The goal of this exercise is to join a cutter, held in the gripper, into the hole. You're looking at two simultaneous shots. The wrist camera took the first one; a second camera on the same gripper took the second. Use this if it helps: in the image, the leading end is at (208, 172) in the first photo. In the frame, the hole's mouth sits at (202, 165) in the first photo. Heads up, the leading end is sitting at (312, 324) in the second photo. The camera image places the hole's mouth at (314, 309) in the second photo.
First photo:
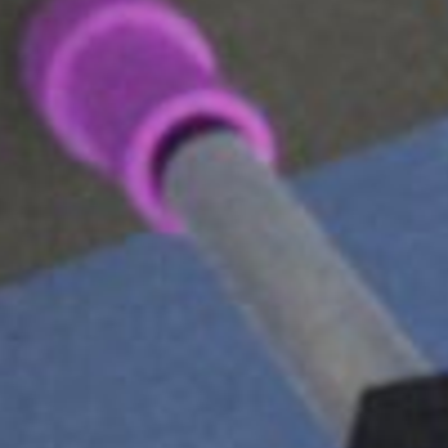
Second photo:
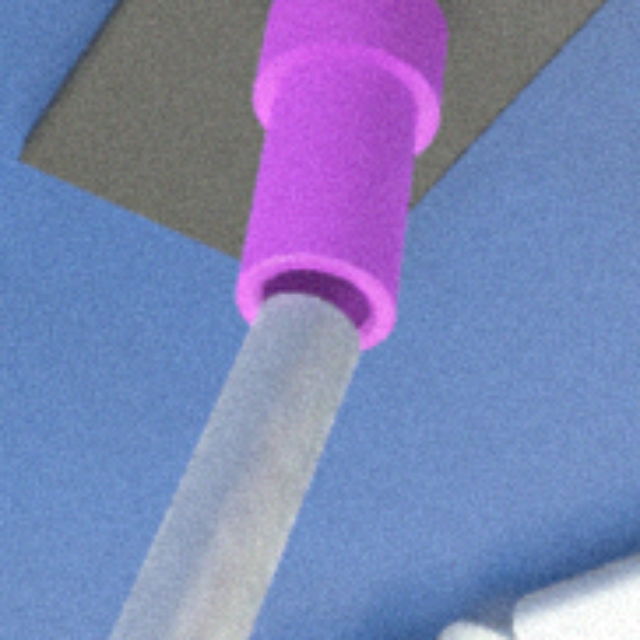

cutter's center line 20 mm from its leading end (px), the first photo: (293, 285)
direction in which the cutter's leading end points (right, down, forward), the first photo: [-0.47, -0.53, 0.70]
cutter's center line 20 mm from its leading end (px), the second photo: (238, 498)
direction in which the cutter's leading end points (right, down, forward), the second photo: [0.40, -0.55, 0.74]
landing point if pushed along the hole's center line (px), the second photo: (314, 309)
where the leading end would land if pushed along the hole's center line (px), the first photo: (202, 166)

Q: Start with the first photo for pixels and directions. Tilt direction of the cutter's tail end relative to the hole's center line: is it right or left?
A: right

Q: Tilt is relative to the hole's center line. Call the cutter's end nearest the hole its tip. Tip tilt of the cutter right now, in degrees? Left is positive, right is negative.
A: +3°

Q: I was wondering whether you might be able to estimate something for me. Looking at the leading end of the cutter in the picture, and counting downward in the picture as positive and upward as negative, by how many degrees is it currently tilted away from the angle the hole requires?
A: -11°
